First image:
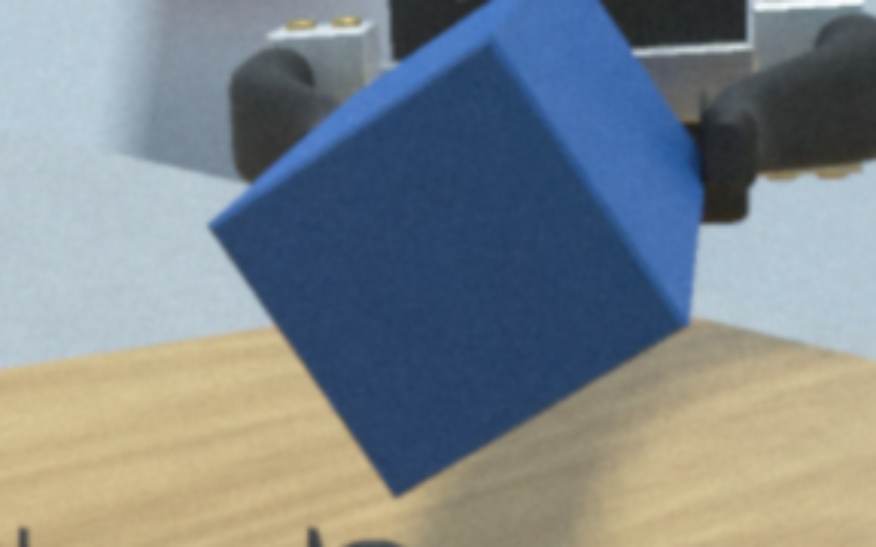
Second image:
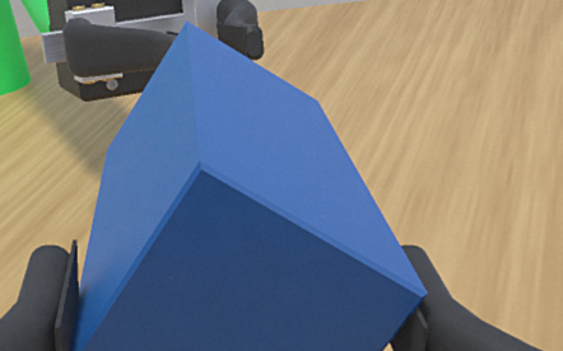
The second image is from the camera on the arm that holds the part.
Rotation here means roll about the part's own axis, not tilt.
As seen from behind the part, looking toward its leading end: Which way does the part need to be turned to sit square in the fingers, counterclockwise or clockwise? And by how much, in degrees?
Counterclockwise, 31°
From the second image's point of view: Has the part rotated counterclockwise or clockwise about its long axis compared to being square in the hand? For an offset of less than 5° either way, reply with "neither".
Clockwise
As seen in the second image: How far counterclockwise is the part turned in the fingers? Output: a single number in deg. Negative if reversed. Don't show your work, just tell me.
-31
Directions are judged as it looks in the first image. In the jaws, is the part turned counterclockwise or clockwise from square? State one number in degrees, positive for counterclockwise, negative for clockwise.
31
